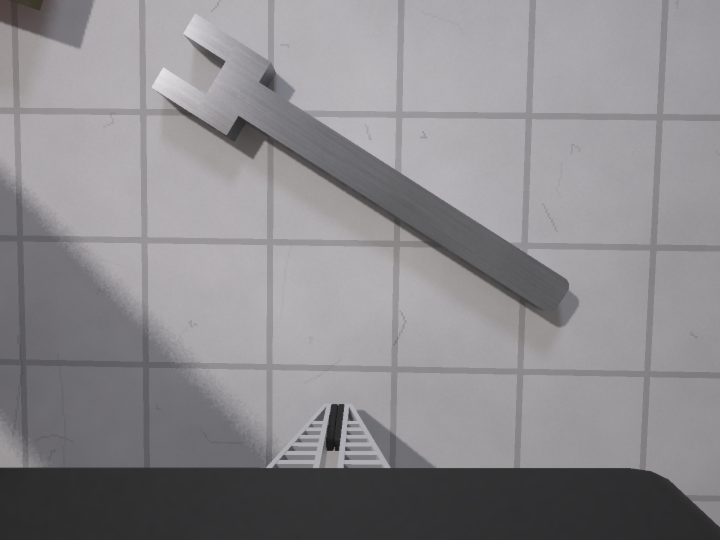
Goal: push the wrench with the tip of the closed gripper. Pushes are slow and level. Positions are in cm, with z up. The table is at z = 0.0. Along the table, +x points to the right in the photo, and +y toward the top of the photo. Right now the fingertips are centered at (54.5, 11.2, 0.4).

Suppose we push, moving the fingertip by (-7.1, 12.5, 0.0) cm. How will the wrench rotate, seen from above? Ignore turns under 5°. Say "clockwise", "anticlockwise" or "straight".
straight

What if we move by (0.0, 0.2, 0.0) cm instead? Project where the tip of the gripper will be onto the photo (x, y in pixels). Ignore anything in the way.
(338, 403)

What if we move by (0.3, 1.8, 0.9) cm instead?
(345, 367)

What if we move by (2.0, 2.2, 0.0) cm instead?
(395, 349)

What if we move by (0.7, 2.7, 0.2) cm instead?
(357, 335)
